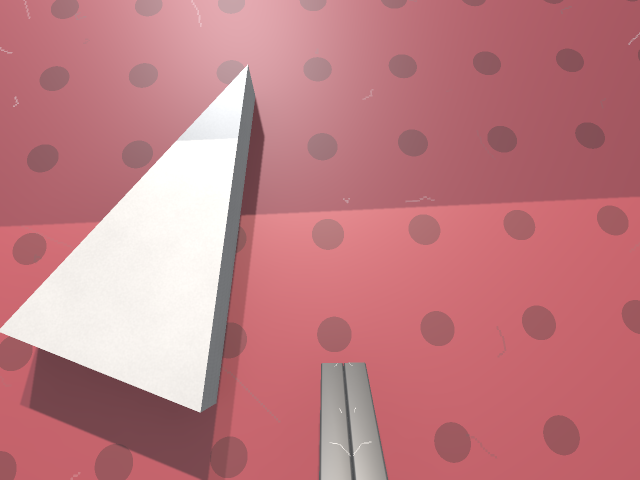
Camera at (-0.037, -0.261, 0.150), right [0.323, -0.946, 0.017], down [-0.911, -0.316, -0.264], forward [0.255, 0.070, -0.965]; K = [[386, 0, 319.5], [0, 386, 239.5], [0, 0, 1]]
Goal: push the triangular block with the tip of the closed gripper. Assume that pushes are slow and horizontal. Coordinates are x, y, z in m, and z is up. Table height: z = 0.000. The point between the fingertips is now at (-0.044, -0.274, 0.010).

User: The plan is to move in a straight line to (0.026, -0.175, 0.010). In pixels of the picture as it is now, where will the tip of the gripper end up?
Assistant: (165, 122)

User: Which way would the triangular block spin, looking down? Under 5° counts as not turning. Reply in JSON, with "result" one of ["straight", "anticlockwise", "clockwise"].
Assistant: {"result": "anticlockwise"}
